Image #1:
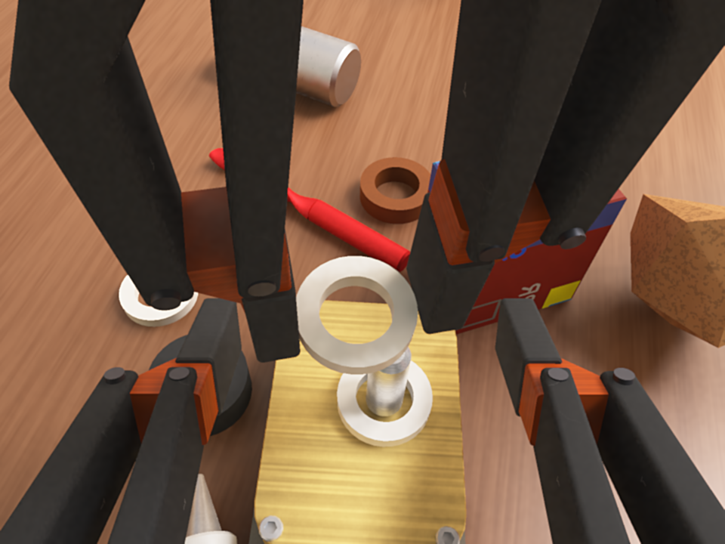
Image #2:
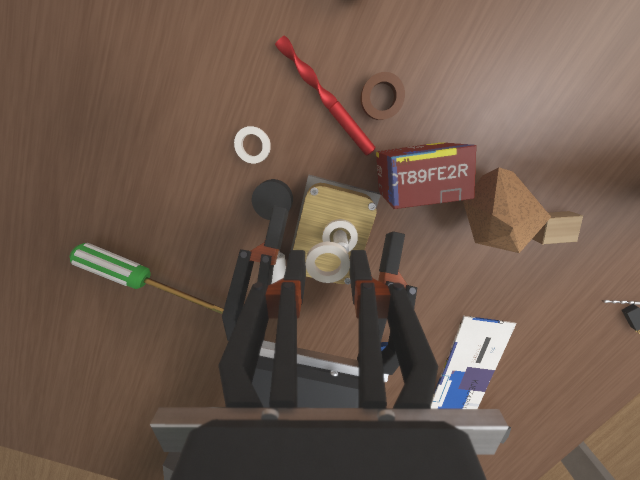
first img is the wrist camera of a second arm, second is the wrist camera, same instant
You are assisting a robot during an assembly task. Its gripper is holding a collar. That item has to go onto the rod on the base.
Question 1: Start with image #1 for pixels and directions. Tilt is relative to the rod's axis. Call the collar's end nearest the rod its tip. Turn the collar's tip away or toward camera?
toward

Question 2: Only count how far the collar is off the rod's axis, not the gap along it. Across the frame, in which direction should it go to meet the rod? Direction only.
right

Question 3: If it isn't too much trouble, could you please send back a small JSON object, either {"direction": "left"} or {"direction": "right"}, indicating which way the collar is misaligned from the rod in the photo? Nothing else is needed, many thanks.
{"direction": "left"}

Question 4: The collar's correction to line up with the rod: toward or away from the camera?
Away

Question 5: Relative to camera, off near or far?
Near

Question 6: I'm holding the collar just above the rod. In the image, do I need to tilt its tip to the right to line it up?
Yes

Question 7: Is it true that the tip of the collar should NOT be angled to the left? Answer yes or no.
yes

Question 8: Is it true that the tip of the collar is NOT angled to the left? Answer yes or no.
no
